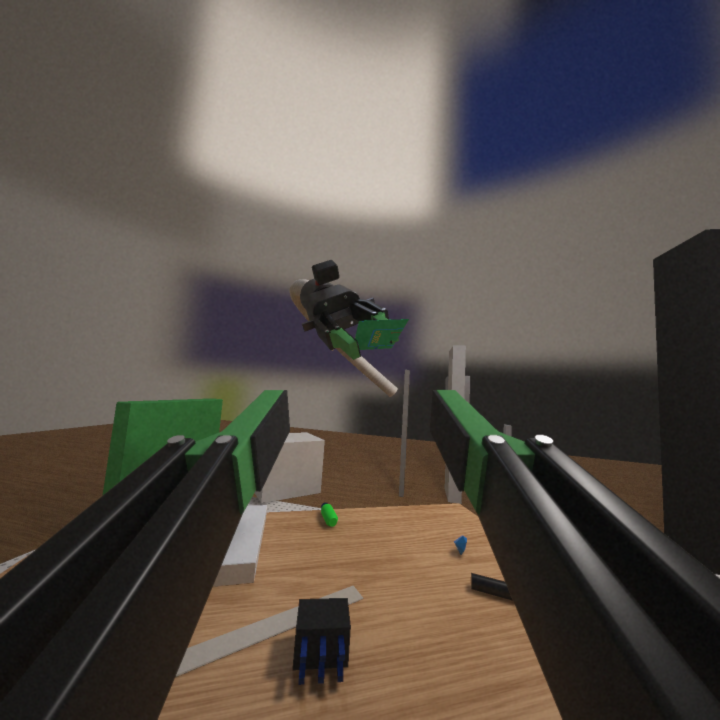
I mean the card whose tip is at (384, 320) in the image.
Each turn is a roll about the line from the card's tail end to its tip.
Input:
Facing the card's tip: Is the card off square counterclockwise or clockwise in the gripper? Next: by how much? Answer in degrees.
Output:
20° clockwise
